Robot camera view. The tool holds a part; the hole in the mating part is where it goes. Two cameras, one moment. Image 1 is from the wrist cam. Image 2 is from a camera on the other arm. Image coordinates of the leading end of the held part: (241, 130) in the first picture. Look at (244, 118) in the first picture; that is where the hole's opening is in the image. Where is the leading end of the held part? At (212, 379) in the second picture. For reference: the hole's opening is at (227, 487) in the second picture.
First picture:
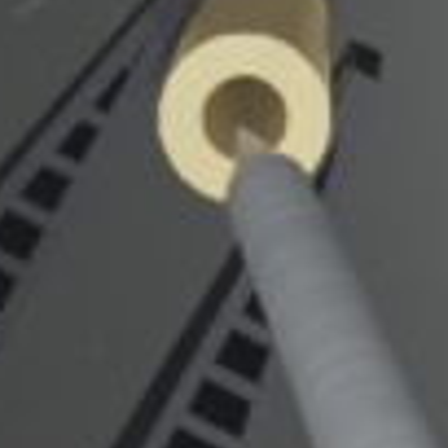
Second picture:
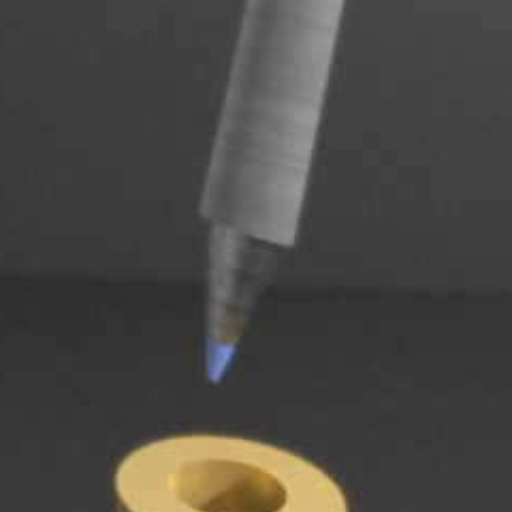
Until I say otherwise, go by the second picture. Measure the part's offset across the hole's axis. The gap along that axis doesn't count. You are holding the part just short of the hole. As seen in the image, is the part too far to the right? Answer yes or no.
No
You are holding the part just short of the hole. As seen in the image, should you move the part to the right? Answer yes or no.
Yes
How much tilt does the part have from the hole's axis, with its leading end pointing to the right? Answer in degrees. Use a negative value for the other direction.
-16
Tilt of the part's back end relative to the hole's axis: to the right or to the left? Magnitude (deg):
16° right
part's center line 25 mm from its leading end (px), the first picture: (288, 241)
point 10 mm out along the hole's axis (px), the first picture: (240, 146)
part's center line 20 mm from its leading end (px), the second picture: (256, 176)
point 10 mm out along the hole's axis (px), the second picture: (221, 371)
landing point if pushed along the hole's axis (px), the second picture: (216, 480)
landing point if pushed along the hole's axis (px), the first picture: (244, 106)
